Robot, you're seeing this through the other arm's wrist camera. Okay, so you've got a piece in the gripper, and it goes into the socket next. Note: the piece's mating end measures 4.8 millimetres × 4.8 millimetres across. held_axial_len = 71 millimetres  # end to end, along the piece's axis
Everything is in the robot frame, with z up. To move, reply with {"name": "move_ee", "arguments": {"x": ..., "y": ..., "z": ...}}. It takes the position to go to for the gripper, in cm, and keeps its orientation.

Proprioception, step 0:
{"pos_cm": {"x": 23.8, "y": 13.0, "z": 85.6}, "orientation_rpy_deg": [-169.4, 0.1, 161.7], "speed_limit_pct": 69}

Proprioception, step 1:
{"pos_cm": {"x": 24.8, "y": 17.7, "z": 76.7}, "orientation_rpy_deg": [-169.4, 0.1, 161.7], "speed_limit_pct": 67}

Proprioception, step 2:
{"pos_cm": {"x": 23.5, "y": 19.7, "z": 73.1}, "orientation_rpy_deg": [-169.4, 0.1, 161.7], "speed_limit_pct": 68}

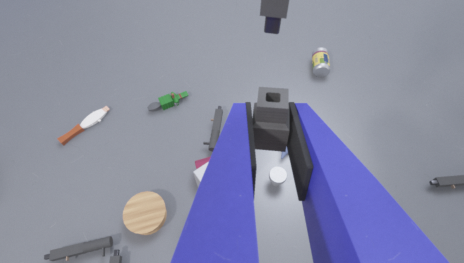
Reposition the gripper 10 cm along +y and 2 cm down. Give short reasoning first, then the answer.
Now at {"x": 23.5, "y": 19.7, "z": 73.1}
Move by {"x": 0.0, "y": 10.0, "z": -2.0}
x: 23.5 + 0.0 = 23.5
y: 19.7 + 10.0 = 29.7
z: 73.1 - 2.0 = 71.1
Final answer: {"name": "move_ee", "arguments": {"x": 23.5, "y": 29.7, "z": 71.1}}

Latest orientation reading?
[-169.4, 0.1, 161.7]

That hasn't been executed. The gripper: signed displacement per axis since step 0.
{"x": -0.3, "y": 6.7, "z": -12.5}
